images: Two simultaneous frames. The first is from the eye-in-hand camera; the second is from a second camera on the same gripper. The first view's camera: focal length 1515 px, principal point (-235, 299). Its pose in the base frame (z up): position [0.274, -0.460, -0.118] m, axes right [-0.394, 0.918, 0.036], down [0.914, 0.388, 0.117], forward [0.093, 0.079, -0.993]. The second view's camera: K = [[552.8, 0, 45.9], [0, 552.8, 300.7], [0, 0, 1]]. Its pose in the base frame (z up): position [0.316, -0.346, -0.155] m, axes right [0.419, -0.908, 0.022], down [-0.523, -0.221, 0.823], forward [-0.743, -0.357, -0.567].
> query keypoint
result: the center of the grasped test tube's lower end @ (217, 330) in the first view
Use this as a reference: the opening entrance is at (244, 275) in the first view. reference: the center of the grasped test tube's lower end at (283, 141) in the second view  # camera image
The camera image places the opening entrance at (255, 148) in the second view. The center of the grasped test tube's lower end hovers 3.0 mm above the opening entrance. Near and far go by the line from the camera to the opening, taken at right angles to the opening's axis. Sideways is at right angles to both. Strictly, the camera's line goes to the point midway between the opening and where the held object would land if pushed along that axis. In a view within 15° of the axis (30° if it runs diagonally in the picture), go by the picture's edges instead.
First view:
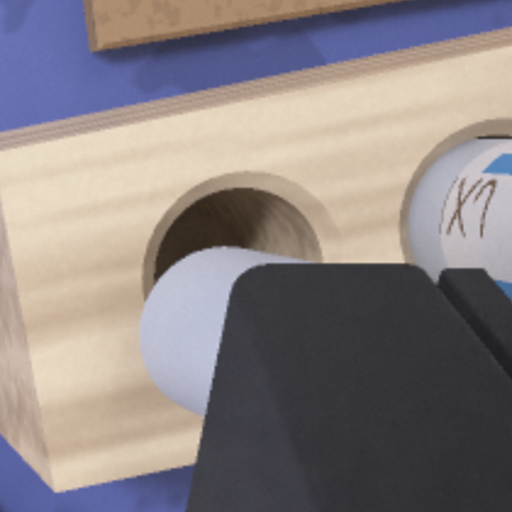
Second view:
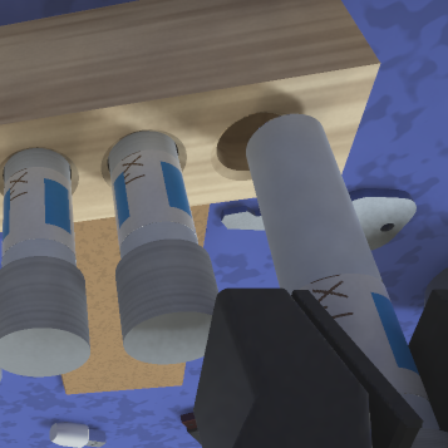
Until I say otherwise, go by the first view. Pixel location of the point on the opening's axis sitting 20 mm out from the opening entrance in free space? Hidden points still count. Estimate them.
(346, 304)
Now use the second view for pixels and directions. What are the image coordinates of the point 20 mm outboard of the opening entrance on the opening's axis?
(282, 224)
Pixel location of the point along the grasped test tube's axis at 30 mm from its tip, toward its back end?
(323, 269)
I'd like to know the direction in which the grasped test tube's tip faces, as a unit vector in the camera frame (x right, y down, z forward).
[0.03, -0.83, 0.56]
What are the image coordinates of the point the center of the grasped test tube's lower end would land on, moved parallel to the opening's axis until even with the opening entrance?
(279, 130)
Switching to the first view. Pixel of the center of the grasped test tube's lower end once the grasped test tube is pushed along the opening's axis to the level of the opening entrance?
(205, 325)
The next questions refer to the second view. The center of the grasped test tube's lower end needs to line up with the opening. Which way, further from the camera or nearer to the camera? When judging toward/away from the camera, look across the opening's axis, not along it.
further
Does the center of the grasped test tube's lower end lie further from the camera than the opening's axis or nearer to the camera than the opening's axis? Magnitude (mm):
nearer, 2 mm
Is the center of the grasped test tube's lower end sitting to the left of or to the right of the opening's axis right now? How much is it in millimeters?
right, 5 mm
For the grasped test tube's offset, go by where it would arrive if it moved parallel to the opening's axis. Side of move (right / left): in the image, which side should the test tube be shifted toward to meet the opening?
Left
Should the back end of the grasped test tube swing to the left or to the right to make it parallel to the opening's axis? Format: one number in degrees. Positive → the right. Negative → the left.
3
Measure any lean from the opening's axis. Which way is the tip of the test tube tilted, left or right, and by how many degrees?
Right, 3 degrees
